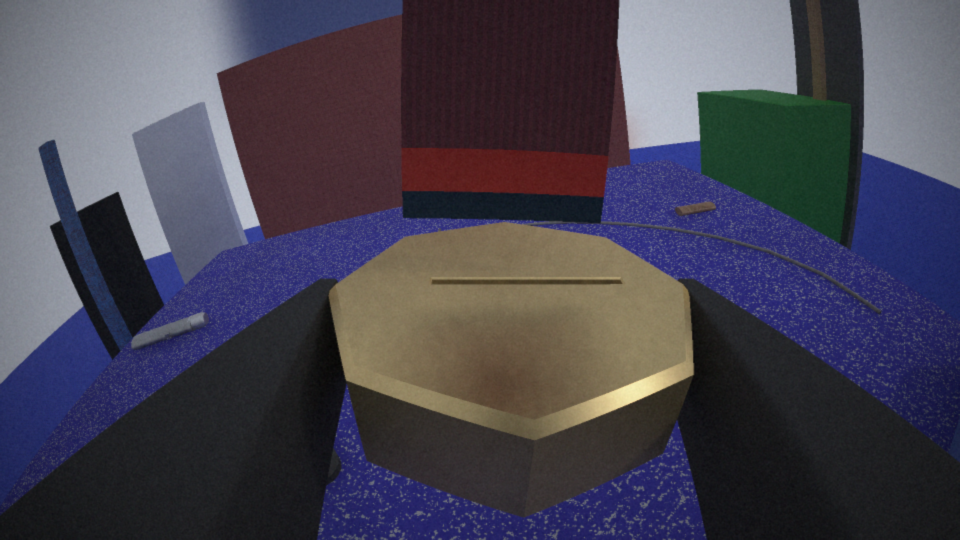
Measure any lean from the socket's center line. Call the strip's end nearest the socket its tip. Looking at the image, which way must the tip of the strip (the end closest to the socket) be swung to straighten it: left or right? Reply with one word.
right
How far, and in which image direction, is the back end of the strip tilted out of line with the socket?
2° to the right
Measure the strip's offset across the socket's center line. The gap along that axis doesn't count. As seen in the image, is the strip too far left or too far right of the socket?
Too far left
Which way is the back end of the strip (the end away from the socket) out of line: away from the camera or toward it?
Away from the camera
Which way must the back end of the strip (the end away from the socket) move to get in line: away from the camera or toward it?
Toward it
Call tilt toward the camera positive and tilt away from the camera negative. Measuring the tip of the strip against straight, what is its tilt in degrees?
+2°
